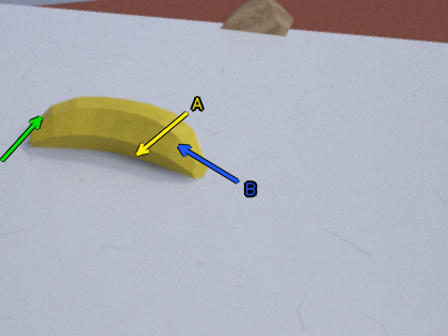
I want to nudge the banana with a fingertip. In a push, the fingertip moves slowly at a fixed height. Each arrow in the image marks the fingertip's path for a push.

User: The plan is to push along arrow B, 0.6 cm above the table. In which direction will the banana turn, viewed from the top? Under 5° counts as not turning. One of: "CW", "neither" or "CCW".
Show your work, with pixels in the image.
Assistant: The push goes from [237, 181] to [179, 146].
In the image, it goes mostly left.
The center of mass is at [119, 130]. Projected to the push's height, it's at [119, 139].
The push's line passes above the center of mass.
Pushing left, above the center of mass, turns it counterclockwise.
Answer: CCW
